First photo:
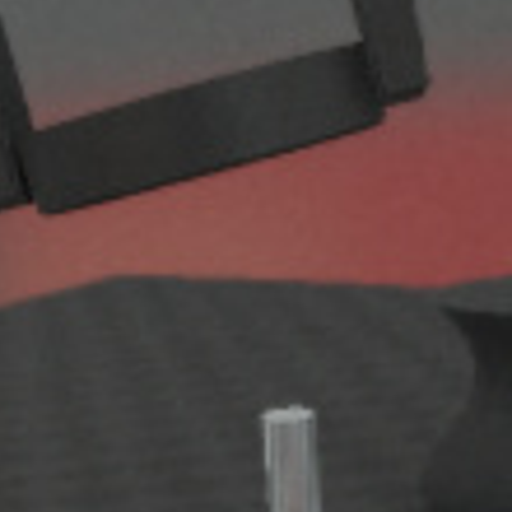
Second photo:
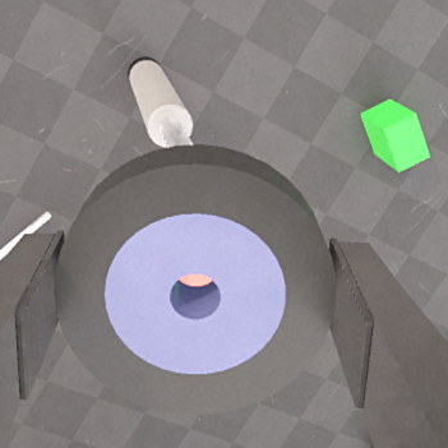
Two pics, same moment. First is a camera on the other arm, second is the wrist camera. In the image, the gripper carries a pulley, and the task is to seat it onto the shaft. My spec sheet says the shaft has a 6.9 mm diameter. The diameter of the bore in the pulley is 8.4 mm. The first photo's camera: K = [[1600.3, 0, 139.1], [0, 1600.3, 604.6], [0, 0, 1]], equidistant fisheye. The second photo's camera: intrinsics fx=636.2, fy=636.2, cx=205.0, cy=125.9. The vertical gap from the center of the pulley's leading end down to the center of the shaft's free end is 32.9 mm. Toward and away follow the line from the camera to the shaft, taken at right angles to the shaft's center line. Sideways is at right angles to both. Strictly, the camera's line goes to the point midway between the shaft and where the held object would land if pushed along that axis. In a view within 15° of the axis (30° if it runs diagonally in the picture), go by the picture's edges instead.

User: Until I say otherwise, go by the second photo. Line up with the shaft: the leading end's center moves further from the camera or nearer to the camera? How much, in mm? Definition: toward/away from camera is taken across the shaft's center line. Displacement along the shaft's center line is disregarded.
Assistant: Further, 3.1 mm

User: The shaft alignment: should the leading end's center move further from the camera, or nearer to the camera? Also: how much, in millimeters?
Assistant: Further, 3.1 mm

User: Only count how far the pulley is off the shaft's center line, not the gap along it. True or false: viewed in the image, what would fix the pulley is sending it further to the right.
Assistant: True

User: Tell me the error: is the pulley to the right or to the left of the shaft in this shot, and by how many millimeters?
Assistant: To the left, 6.7 millimeters

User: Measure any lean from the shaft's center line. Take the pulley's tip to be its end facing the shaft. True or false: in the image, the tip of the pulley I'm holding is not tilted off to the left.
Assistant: True

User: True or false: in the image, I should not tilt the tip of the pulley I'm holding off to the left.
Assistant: False

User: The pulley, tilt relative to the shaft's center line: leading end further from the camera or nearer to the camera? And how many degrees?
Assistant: Further, 5°

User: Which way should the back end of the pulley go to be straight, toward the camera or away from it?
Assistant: Away from the camera, by 5°.
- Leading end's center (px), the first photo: [212, 167]
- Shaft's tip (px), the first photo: [288, 414]
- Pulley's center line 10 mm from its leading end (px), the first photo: [191, 93]
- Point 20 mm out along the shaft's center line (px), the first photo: [277, 264]
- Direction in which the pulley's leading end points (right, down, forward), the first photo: [0.28, 0.92, 0.28]
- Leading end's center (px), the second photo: [196, 265]
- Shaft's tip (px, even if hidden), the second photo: [202, 193]
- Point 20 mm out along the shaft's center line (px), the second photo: [220, 232]
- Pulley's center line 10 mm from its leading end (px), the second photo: [195, 294]
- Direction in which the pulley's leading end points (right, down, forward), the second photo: [0.00, -0.28, 0.96]
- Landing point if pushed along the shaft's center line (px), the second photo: [170, 193]
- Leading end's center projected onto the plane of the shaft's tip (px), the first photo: [233, 416]

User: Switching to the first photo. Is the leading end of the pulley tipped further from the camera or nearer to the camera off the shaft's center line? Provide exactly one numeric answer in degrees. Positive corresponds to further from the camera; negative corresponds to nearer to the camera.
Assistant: -3

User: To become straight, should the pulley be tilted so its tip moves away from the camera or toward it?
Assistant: It should be tilted so its tip moves away from the camera.

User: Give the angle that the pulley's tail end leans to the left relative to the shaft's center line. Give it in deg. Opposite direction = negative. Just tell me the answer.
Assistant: 11

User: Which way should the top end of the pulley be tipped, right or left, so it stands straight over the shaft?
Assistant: It should be tipped right.
